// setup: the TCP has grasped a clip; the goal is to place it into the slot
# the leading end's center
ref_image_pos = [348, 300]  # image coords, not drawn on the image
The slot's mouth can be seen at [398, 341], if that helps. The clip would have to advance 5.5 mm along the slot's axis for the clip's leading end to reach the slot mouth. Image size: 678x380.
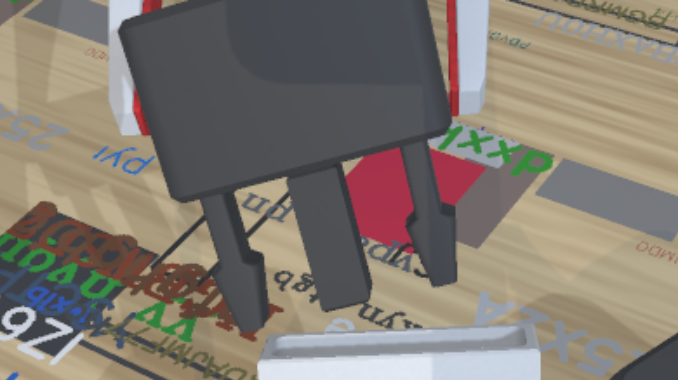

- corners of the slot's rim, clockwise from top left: [277, 336], [523, 326], [527, 346], [269, 356]
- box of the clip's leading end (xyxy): [240, 267, 457, 333]
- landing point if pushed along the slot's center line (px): [351, 339]
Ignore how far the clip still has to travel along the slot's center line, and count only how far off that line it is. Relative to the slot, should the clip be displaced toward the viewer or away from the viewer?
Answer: Toward the viewer
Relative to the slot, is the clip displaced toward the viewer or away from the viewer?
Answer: Away from the viewer
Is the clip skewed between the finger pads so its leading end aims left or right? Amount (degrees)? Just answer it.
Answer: right, 11°
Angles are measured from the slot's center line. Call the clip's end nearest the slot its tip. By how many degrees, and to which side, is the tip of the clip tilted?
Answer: 11° to the right
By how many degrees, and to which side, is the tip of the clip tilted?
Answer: 11° to the right
